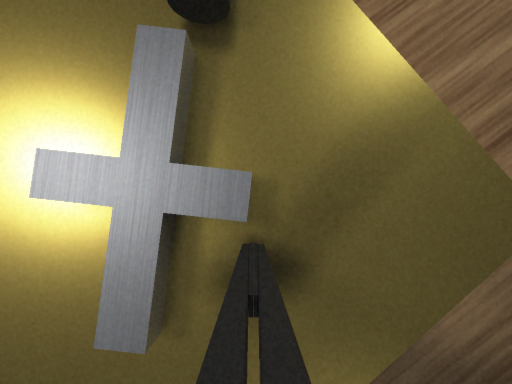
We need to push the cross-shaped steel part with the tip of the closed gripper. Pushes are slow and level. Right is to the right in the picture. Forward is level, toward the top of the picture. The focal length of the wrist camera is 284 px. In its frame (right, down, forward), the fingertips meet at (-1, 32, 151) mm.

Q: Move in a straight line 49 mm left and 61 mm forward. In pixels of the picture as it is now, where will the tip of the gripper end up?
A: (162, 138)

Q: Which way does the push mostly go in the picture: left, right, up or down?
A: up

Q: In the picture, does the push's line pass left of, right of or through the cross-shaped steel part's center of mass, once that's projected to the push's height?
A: Right of it

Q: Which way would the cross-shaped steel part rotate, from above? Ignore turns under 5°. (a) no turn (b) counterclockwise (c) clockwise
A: b

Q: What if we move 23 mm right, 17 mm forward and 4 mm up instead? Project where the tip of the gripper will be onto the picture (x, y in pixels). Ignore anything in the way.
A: (298, 220)

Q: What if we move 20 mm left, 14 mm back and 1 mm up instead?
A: (214, 280)

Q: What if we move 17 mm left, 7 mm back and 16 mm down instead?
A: (223, 259)

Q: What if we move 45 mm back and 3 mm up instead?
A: (253, 342)

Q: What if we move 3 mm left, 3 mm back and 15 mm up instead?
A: (246, 263)
